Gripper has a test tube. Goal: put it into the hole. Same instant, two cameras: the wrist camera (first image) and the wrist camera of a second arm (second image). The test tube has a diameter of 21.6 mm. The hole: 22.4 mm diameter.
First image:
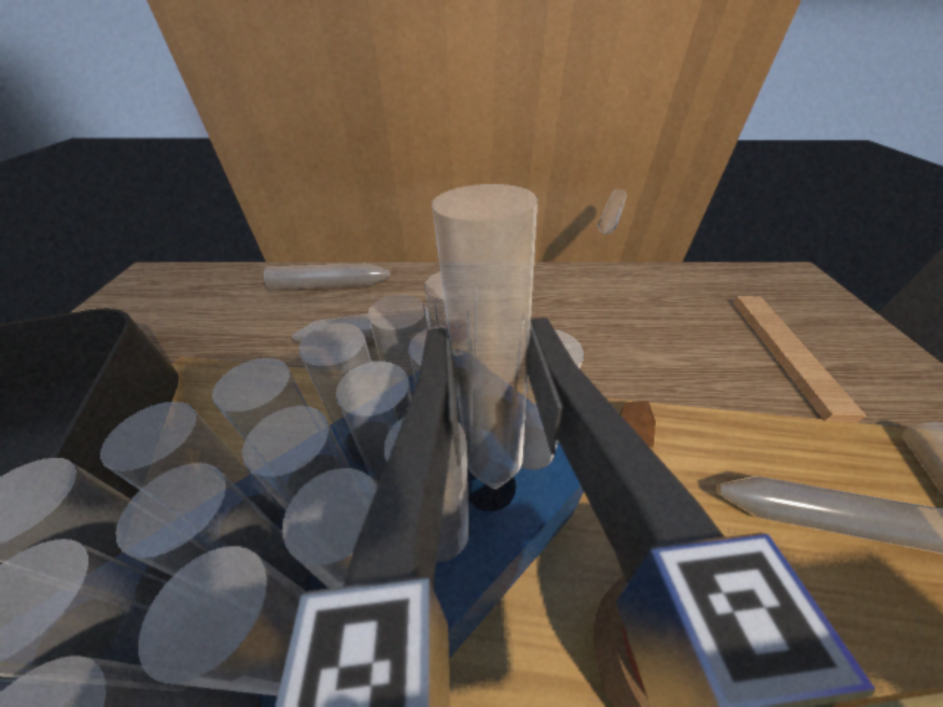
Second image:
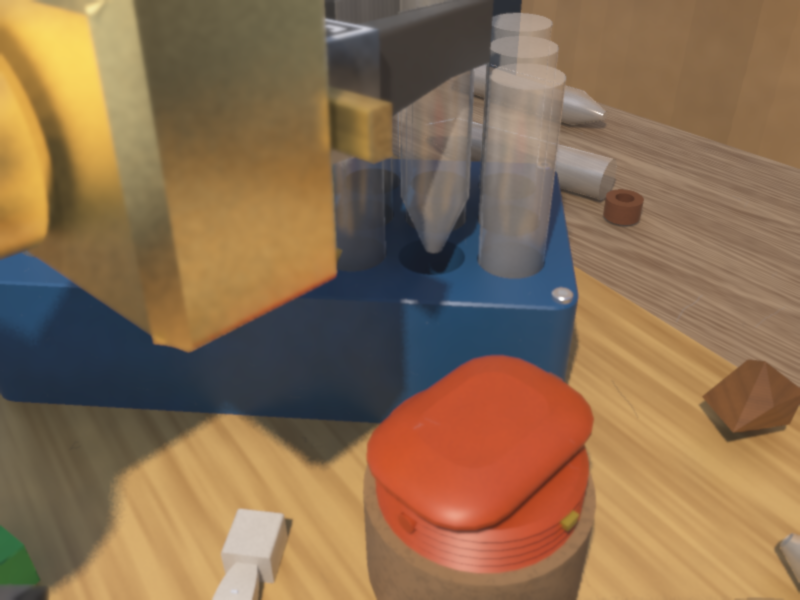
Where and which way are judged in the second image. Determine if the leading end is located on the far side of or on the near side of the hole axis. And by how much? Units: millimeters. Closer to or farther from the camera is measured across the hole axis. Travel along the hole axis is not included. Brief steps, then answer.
The second image: leading end at [433, 249], hole at [431, 256]
The first image: leading end at [494, 482], hole at [489, 484]
Let g be the gap along the axis, d the offset away from the second image's camera, and s the offset to the right in the second image
s ≈ 0.6 mm
In the second image it looks 2.4 mm out along the axis: 0.84 g + 0.54 d = 2.4
In the first image it looks 2.0 mm across the axis (right is positive): -0.77 d + 0.64 s = 2.0
Solving: g = 4.2 mm, d = -2.1 mm
Answer: 2.1 mm to the near side

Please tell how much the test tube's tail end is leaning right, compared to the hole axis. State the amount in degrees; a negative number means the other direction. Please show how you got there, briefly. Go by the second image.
Leading end at [433, 249]
50 mm back along its center line: [436, 99]
If it were straight, that would be at [436, 103]
The difference has a component of 0.0 px left
At about 3.4 px/mm, that's 0.0 / 3.4 = 0.0 mm
Its tail end leans asin(0.0 / 50) = 0° that way
Answer: 0

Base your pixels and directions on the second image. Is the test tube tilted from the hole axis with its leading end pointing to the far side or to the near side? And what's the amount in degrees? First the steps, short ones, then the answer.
Leading end at [433, 249]
50 mm back along its center line: [436, 99]
If it were straight, that would be at [436, 103]
The difference has a component of 5.1 px to the far side
At about 1.28 px/mm, that's 5.1 / 1.28 = 4.0 mm
Its tail end leans asin(4.0 / 50) = 5° that way, so its leading end points to the near side
Answer: 5° to the near side

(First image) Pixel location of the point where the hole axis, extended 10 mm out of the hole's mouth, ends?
[490, 473]

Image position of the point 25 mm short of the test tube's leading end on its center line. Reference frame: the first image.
[493, 447]

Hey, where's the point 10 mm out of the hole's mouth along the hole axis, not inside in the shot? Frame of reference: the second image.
[432, 230]

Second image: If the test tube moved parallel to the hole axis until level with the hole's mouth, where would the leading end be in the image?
[433, 259]

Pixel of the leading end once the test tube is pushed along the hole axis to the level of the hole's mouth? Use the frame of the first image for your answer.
[494, 487]

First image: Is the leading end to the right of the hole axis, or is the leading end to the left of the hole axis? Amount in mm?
2.0 mm right
